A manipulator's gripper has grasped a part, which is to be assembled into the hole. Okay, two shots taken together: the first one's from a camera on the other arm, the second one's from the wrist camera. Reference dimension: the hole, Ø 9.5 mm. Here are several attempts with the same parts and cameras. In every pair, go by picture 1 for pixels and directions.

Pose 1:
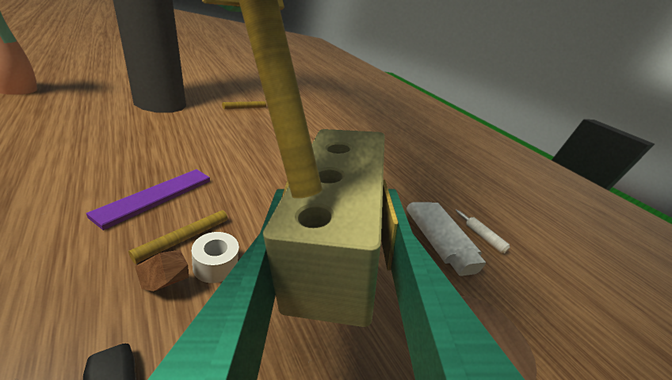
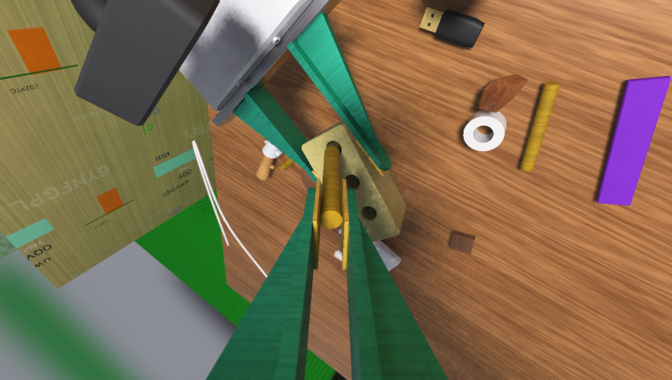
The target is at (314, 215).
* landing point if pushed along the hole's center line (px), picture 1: (308, 213)
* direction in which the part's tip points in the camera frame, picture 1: [0.21, 0.94, 0.28]

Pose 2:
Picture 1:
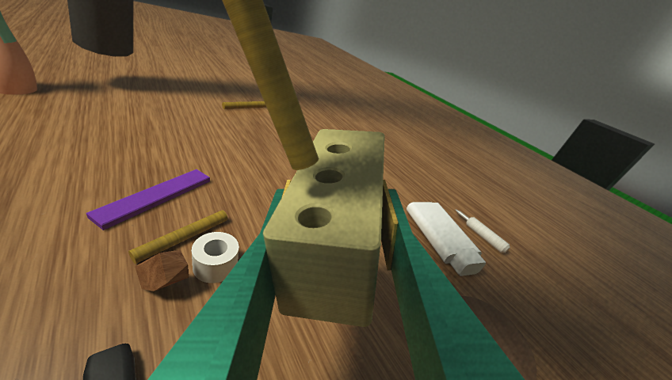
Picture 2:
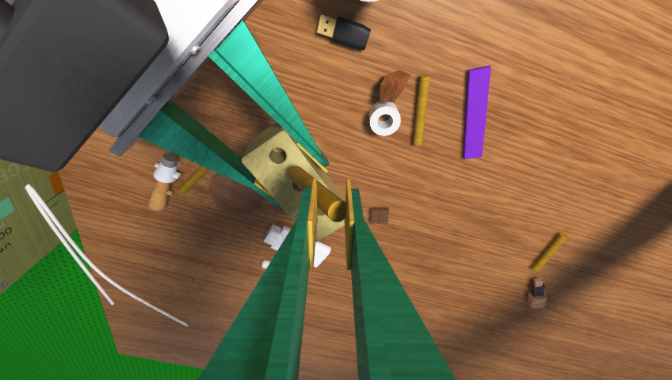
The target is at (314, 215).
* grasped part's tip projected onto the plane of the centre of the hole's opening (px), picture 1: (307, 193)
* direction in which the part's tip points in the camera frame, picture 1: [0.28, 0.83, 0.48]
